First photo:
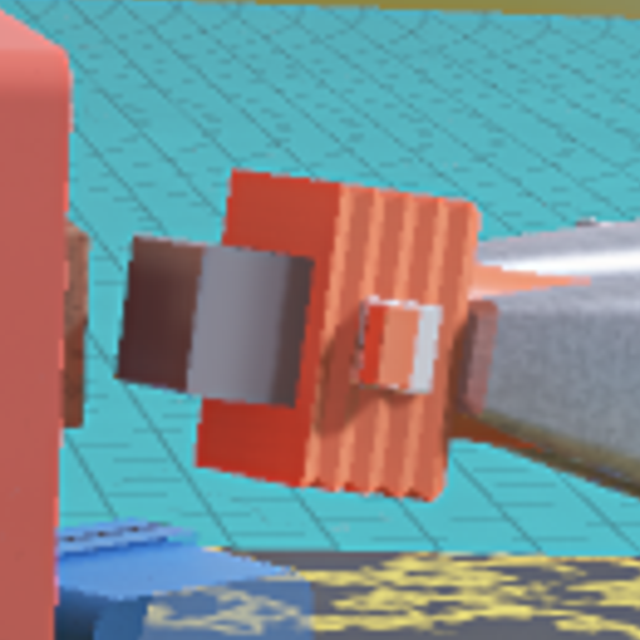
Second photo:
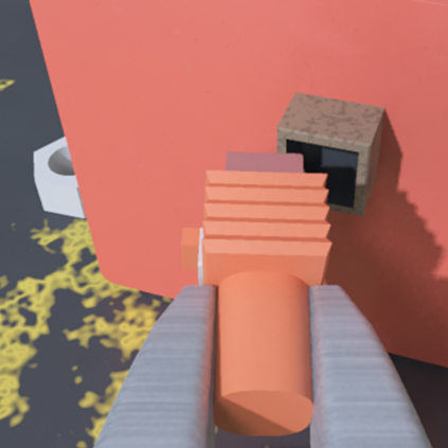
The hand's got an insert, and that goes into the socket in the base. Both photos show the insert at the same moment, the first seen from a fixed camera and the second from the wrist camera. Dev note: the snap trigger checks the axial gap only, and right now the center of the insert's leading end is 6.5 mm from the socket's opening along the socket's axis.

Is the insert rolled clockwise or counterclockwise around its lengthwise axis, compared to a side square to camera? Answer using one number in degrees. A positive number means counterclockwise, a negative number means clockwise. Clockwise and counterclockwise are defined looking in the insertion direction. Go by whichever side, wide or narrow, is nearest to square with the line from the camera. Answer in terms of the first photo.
1

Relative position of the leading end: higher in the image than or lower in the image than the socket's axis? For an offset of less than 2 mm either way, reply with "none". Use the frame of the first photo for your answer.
none

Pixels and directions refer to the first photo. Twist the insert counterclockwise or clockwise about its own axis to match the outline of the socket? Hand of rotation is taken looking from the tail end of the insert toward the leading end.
counterclockwise

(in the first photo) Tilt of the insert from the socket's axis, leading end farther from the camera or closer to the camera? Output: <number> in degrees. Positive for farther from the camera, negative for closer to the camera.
-19

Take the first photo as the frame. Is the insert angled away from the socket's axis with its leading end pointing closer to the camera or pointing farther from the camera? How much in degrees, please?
19° closer

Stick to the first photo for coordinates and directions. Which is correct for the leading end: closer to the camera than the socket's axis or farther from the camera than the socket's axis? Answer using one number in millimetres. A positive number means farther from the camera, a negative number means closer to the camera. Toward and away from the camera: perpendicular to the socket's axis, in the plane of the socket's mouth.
-10

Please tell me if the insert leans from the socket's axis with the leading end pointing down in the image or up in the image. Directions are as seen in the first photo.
up

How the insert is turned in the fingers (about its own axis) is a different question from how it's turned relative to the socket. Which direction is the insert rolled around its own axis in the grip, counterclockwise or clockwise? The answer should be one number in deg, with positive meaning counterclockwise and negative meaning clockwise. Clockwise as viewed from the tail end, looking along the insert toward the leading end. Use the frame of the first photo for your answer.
-3
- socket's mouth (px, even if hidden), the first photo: x=70, y=316
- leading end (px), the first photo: x=158, y=313
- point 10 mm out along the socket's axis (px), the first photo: x=173, y=318
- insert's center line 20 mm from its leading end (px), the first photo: x=337, y=335
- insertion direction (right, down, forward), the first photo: [-0.95, 0.01, -0.31]
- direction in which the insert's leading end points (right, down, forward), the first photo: [-0.79, -0.06, -0.61]
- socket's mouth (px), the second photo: x=320, y=174
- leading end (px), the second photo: x=262, y=177
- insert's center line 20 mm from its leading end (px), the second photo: x=262, y=260
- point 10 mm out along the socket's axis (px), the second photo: x=306, y=206
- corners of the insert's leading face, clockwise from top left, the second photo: x=228, y=151, x=300, y=153, x=294, y=200, x=227, y=198
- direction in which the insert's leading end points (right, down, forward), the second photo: [0.00, -0.81, 0.59]
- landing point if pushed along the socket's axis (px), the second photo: x=272, y=157
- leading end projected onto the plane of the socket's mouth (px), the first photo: x=90, y=312

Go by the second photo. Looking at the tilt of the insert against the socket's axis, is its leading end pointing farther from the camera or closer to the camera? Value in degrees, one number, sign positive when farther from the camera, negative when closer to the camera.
-2

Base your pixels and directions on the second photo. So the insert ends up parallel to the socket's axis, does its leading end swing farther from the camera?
yes
